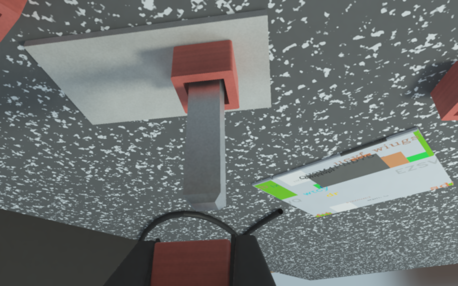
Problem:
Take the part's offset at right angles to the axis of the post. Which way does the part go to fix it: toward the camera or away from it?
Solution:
Toward the camera, 10.1 mm.

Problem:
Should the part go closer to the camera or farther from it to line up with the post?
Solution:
Closer

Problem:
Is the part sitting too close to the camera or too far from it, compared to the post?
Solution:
Too far

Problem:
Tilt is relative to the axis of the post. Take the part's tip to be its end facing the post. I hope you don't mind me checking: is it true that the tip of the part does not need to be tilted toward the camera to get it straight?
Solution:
No

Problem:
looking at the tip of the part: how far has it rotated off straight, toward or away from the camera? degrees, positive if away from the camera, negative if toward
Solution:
+3°

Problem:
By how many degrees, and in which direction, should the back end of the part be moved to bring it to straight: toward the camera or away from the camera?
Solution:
3°, away from the camera

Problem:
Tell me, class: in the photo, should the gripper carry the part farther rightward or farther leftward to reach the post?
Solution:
It should carry it farther rightward.

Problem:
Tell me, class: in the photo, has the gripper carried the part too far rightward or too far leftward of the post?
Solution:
It has carried it too far leftward.
